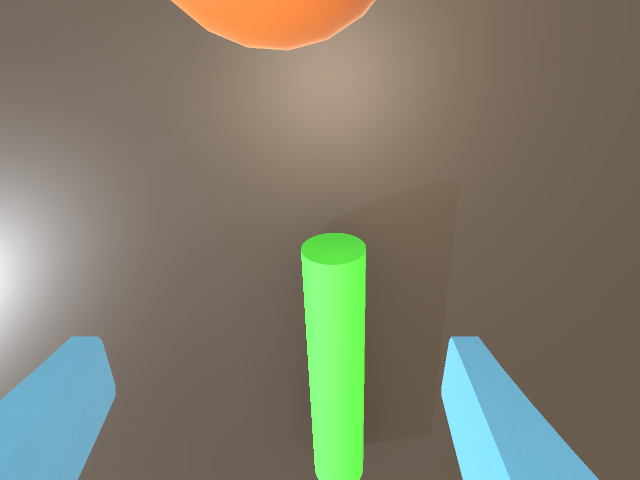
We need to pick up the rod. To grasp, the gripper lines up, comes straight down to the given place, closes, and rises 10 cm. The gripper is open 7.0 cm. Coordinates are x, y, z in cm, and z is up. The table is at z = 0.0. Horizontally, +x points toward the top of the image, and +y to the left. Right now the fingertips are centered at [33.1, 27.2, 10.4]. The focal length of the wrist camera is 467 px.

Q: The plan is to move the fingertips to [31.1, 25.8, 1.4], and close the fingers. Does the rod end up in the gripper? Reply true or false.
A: true

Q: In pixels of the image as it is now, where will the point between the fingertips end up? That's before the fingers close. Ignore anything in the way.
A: [335, 241]

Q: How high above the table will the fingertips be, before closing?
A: 1.4 cm
